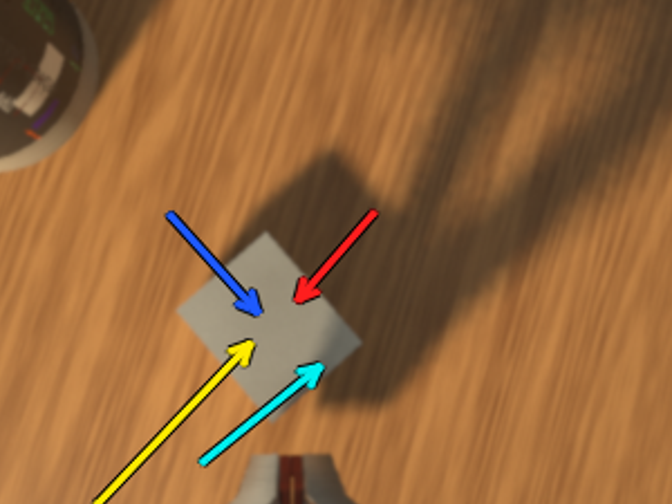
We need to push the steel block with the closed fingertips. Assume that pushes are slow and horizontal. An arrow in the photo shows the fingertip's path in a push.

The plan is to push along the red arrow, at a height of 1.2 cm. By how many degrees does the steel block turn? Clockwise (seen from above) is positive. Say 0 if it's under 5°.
0
